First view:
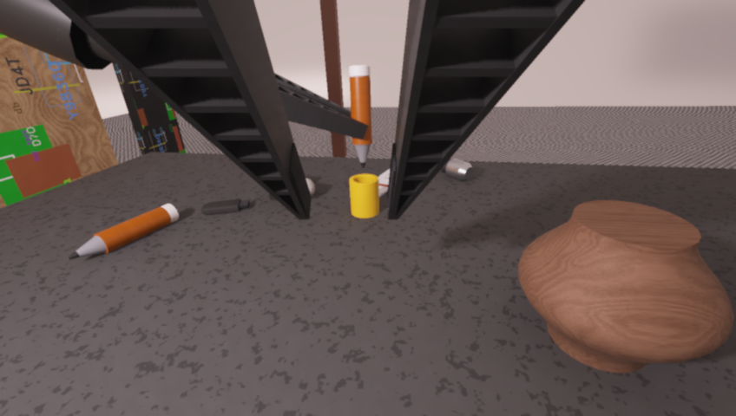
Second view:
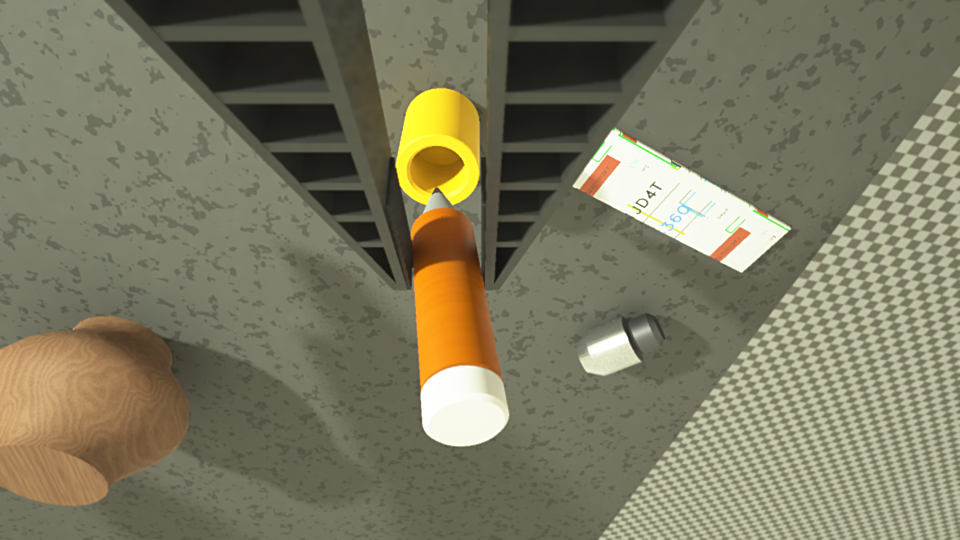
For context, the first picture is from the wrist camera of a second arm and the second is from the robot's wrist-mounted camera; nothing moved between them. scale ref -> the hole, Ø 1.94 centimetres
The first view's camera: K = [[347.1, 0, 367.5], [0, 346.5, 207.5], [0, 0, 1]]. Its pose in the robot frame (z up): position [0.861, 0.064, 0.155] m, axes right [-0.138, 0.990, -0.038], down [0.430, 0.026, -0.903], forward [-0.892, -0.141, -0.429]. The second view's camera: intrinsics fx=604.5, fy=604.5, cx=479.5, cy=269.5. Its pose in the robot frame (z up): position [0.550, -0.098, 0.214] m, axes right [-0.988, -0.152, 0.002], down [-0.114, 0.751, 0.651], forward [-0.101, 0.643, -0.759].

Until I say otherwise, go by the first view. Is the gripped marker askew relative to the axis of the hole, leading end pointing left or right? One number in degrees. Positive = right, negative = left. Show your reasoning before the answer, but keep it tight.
Leading end at (363, 168)
50 mm back along its center line: (361, 114)
If it were straight, that would be at (360, 115)
The difference has a component of 0.4 px right
At about 1.1 px/mm, that's 0.4 / 1.1 = 0.4 mm
Its back end leans asin(0.4 / 50) = 0° that way
=> 0
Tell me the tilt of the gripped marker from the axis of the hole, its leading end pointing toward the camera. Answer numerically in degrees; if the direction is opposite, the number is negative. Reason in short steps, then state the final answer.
If it were straight, the gripped marker would be seen about 71° from end-on
It's seen about 78° from end-on
Its back end leans 78 - 71 = 7° away from the camera, so its leading end points toward the camera
=> 7
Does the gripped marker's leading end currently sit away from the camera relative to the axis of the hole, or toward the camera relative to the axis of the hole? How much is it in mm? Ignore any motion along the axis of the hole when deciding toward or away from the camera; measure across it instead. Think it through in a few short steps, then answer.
The first view: leading end at (363, 168), hole at (363, 178)
The second view: leading end at (436, 189), hole at (437, 172)
Let g be the gap along the axis, d the offset away from the first view's camera, and s the offset to the right in the first view
s ≈ -0.1 mm
In the first view it looks 10.3 mm out along the axis: 0.94 g + 0.35 d = 10.3
In the second view it looks 0.2 mm across the axis (right is positive): 0.99 d + 0.14 s = 0.2
Solving: g = 10.9 mm, d = 0.2 mm
=> Away, 0.2 mm
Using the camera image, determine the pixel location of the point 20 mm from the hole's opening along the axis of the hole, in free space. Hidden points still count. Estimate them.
(363, 158)
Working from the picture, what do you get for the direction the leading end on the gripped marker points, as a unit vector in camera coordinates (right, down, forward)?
[0.03, 0.95, 0.32]
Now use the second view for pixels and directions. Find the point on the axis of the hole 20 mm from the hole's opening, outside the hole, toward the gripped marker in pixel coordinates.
(434, 206)
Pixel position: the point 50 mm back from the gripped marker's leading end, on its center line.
(450, 293)
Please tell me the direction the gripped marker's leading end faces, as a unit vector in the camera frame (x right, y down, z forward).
[-0.12, -0.65, 0.75]
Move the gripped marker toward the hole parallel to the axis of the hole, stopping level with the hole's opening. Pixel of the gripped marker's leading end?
(438, 172)
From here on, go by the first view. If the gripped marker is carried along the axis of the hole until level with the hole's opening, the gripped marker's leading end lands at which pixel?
(363, 178)
